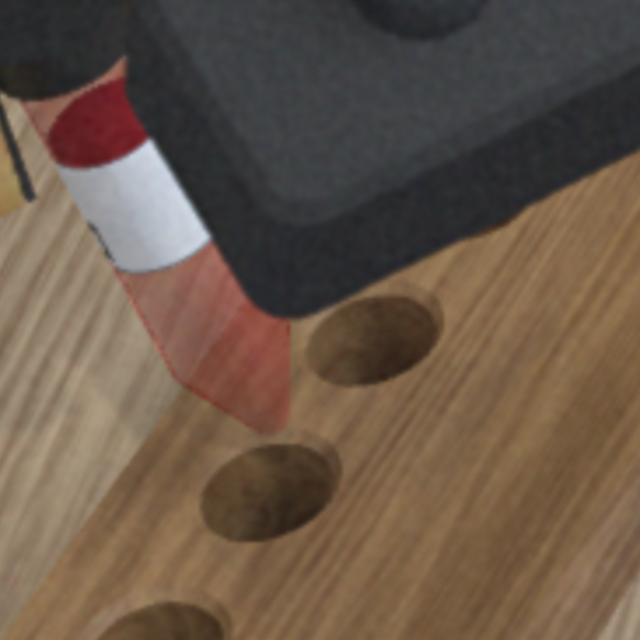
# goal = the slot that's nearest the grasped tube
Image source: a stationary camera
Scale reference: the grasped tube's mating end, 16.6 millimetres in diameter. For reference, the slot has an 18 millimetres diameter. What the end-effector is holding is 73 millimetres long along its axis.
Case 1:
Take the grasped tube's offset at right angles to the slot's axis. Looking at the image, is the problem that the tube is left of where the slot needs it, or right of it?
It's right of it.

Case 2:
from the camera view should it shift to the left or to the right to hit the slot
to the left

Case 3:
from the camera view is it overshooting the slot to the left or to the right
to the right

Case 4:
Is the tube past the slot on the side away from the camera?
Yes

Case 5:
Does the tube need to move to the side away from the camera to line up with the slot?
No

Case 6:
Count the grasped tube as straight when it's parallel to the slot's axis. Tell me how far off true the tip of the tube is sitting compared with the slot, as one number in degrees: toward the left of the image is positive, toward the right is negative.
-8°

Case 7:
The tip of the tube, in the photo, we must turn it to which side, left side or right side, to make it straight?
left

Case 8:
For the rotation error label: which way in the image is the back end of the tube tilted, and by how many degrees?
Left, 8°
